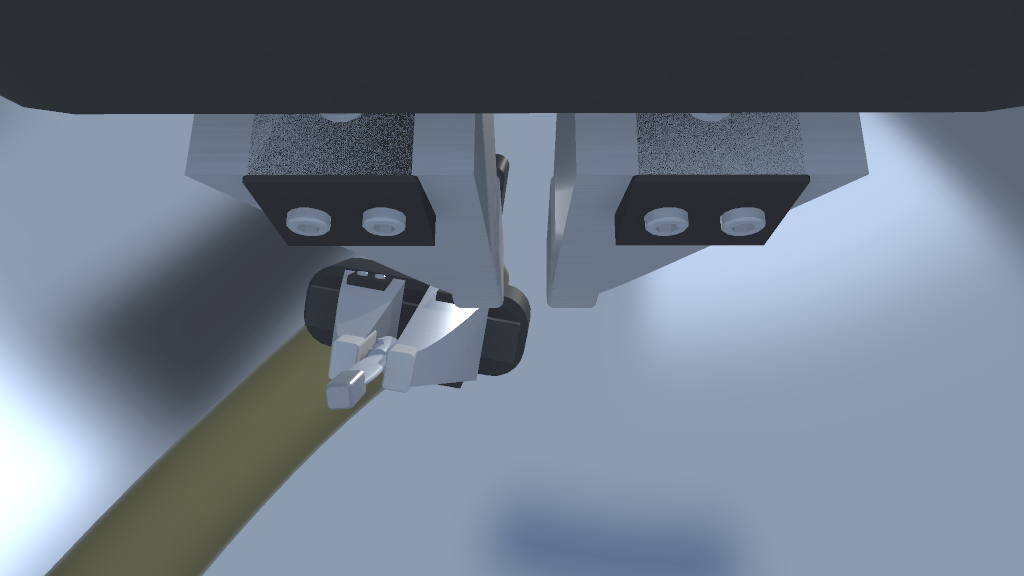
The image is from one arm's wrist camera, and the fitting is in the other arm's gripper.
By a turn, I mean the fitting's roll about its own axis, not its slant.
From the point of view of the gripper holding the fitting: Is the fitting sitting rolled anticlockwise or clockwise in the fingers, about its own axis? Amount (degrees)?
14° clockwise
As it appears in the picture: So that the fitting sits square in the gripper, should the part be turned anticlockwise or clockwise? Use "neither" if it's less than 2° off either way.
Clockwise
